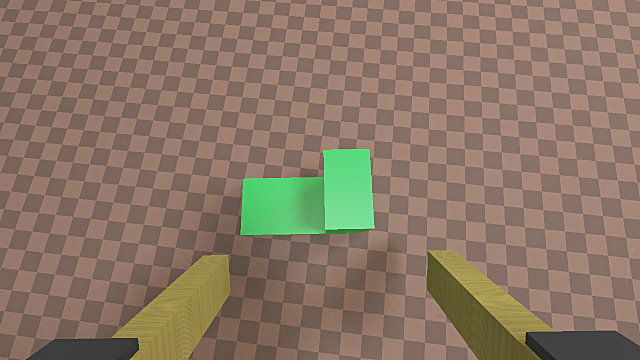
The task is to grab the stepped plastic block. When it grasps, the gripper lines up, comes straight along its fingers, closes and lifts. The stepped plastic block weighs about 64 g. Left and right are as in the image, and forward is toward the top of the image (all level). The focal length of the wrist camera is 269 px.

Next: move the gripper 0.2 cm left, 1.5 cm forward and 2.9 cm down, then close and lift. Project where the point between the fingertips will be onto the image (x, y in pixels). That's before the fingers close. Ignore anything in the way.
(324, 240)

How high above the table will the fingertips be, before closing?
1.5 cm

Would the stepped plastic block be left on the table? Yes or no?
No

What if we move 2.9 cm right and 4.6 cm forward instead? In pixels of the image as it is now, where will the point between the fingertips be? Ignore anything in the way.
(382, 181)

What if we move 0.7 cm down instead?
(327, 270)
